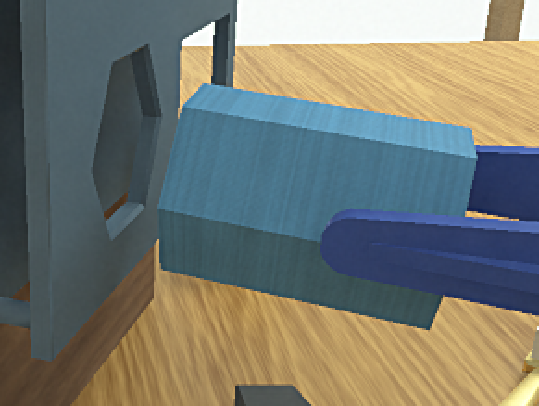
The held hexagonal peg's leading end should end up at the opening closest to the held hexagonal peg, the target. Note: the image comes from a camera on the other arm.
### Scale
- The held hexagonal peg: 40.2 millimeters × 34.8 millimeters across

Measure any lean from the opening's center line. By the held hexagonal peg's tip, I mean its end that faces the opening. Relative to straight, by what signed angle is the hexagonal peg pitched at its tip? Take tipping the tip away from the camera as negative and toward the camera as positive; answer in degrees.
+5°

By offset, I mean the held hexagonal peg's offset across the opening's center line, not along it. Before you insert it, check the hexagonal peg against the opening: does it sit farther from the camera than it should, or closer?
Farther

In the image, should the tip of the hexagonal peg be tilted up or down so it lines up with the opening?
down

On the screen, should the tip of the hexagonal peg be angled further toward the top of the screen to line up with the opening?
No

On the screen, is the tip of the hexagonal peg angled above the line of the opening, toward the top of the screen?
Yes

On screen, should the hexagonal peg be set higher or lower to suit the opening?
higher

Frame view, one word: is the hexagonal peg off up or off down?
down
